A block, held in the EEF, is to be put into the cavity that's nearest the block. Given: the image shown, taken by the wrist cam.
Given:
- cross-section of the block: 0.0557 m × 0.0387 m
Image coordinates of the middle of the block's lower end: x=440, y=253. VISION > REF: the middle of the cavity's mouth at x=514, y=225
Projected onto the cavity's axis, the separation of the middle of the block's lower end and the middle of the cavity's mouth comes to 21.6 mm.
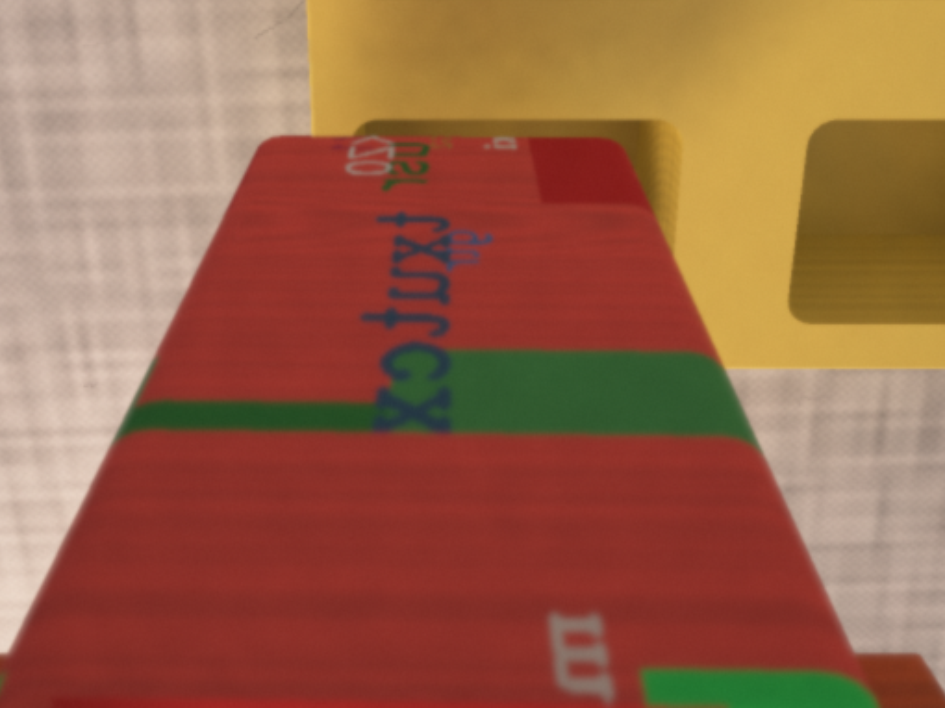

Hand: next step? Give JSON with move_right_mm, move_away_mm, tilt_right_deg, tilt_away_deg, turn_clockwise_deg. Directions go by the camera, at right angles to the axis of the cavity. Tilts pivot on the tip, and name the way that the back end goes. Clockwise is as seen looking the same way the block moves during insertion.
{"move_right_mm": 12.5, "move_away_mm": 7.8, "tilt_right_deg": 1, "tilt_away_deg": 1, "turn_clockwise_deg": 0}
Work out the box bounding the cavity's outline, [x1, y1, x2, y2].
[349, 119, 685, 324]
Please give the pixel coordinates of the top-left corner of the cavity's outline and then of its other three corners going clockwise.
x=349, y=119, x=685, y=119, x=668, y=324, x=355, y=324
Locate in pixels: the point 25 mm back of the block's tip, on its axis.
x=438, y=350
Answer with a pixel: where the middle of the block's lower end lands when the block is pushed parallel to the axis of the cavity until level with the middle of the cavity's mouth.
x=439, y=191
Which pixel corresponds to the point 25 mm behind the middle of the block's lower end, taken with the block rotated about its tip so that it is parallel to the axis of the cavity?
x=441, y=352
